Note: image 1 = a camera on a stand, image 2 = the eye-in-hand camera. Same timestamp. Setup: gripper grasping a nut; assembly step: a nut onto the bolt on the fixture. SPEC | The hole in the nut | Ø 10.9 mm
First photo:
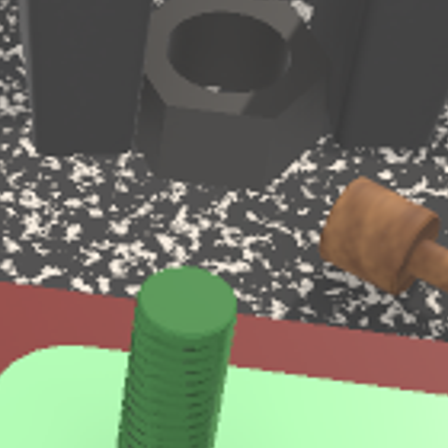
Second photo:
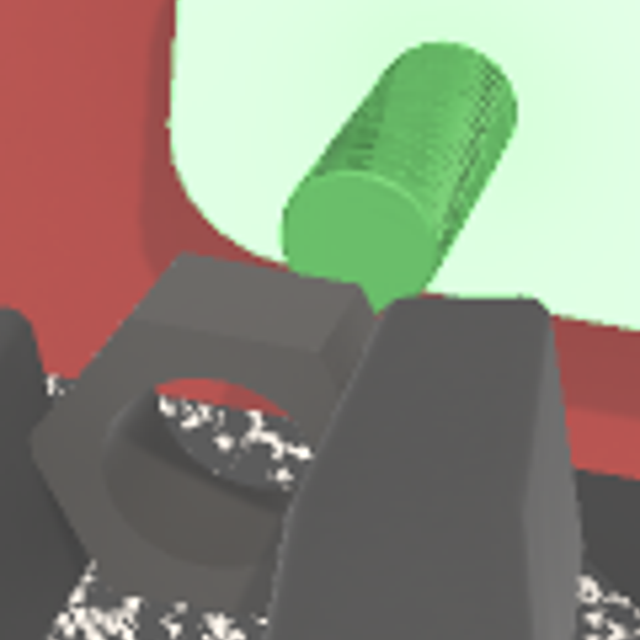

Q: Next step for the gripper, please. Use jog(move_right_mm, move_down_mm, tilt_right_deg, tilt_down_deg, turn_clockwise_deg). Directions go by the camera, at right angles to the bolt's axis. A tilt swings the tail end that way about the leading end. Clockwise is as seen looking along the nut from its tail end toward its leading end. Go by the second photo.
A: jog(-0.2, 0.0, 0, 0, 0)
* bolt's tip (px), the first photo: (187, 299)
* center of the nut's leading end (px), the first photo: (216, 128)
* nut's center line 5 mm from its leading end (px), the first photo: (223, 83)
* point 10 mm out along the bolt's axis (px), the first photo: (199, 221)
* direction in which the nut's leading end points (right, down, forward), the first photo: [-0.04, 0.61, 0.79]
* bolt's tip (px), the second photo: (358, 244)
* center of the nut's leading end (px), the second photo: (261, 399)
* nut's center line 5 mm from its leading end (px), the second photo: (233, 442)
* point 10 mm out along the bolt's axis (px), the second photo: (313, 312)
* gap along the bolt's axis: 21.2 mm
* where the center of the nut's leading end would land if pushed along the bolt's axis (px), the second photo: (361, 244)
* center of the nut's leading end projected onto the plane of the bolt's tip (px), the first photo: (190, 299)
